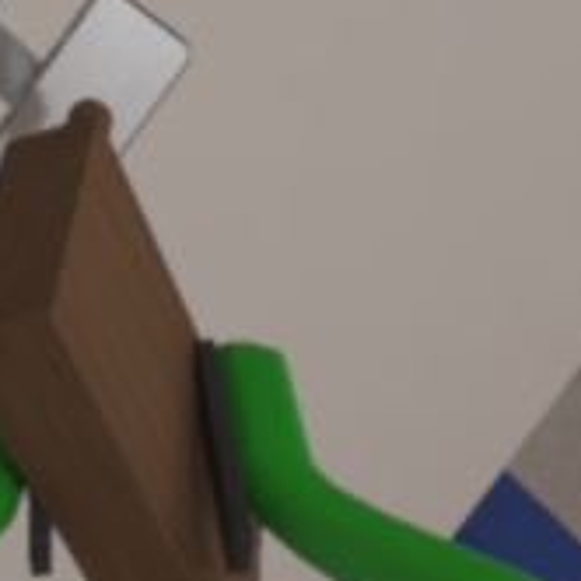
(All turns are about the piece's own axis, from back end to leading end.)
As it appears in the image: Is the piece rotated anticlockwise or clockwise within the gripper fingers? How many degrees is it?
anticlockwise, 25 degrees
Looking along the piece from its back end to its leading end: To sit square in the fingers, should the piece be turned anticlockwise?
no
